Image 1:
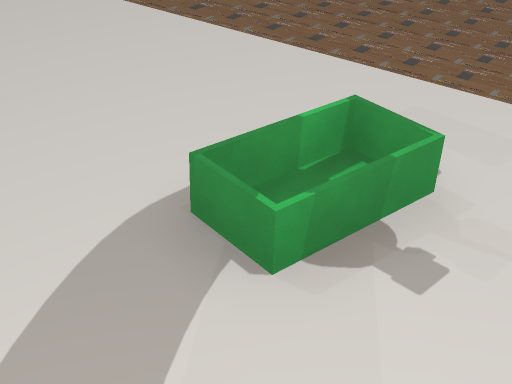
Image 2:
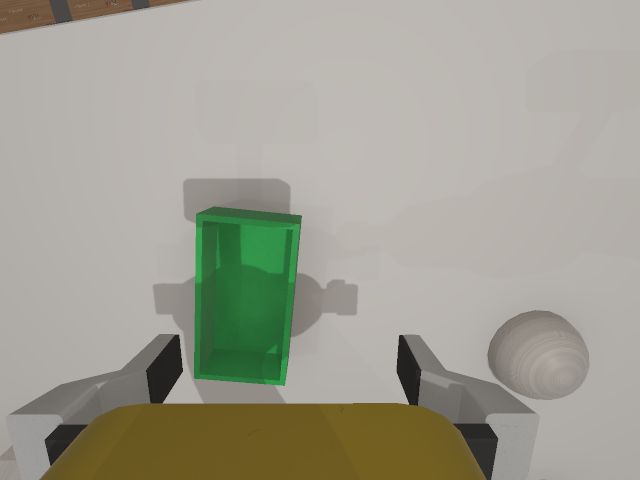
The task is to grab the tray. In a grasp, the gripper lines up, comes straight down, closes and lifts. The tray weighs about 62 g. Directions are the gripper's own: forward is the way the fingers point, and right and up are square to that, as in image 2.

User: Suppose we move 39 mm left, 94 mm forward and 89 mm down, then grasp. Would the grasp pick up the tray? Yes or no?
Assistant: No
